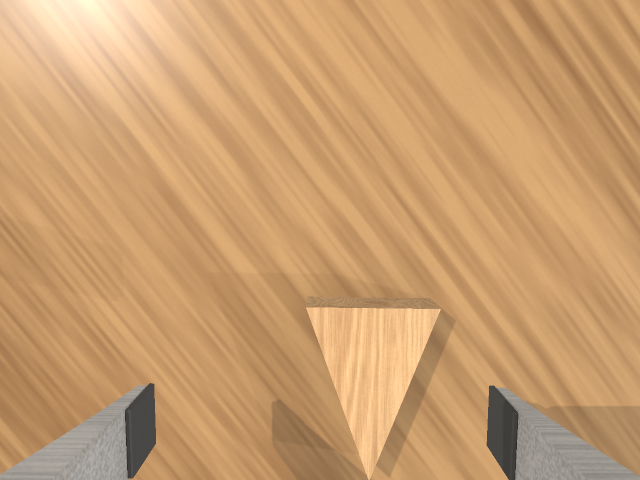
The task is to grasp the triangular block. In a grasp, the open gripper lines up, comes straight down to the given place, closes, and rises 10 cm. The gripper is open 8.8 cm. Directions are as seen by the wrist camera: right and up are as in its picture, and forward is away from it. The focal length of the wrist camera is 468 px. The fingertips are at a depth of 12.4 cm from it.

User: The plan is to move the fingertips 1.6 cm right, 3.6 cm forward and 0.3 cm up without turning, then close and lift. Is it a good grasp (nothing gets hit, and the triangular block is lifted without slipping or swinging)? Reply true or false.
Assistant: true

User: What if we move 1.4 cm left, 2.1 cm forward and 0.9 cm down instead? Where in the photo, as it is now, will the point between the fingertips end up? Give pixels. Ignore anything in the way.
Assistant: (275, 417)
